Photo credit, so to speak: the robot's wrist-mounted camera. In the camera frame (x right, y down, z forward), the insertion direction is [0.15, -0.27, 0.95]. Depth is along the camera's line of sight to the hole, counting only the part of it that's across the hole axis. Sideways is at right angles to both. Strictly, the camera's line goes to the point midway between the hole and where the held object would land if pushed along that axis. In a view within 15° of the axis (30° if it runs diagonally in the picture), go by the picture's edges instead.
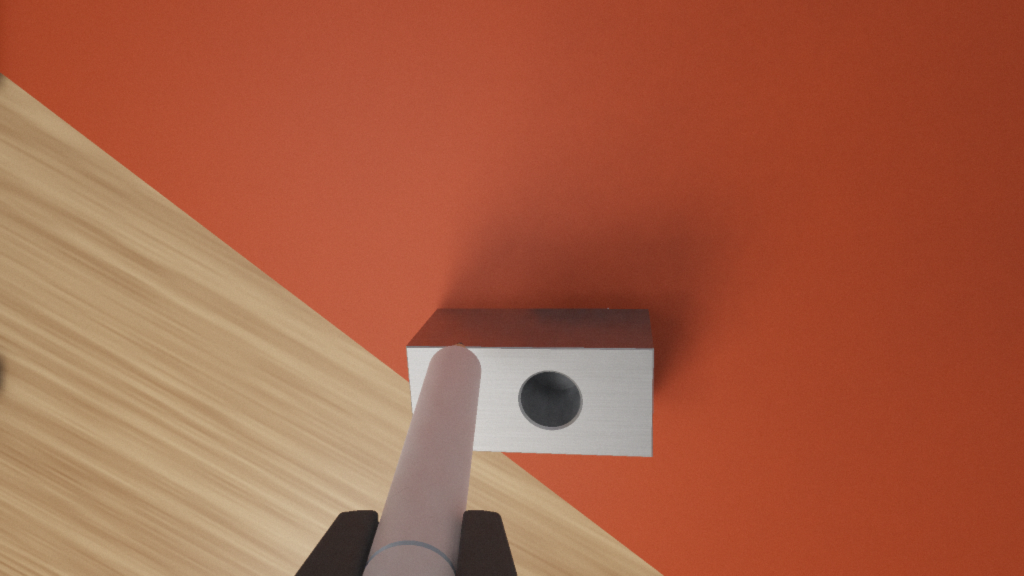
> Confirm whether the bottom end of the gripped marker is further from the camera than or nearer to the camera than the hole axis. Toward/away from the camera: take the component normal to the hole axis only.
nearer

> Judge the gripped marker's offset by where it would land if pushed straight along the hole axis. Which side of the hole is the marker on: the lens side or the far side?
the lens side

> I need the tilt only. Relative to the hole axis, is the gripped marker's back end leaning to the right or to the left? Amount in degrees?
right, 8°

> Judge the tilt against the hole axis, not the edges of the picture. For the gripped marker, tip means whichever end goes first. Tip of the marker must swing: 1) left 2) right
2

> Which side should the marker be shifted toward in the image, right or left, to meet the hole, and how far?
Right, 29 mm

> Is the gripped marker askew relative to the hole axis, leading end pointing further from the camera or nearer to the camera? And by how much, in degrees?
further, 3°

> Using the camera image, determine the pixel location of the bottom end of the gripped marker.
(460, 344)

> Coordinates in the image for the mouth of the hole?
(550, 400)

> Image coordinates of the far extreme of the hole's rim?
(539, 425)

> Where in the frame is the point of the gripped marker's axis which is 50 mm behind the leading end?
(443, 427)

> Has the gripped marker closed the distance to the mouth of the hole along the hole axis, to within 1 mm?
no

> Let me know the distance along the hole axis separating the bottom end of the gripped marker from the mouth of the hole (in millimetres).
5 mm

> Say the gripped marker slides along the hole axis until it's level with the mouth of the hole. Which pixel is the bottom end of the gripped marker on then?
(464, 338)

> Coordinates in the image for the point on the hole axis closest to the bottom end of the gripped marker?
(548, 408)

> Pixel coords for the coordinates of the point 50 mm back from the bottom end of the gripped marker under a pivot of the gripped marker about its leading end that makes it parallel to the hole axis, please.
(408, 427)
